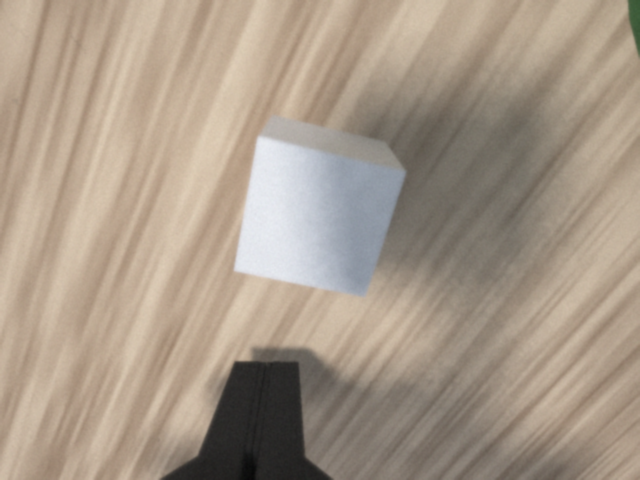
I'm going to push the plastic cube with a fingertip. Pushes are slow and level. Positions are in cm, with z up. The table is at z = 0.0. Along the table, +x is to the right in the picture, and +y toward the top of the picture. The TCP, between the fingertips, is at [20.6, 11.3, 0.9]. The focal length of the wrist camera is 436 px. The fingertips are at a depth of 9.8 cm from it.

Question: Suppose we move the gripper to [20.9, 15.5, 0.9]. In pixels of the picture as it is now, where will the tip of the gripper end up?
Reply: [270, 223]

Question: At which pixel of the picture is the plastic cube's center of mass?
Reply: [316, 200]

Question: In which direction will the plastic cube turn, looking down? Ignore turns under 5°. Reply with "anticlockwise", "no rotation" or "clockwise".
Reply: clockwise
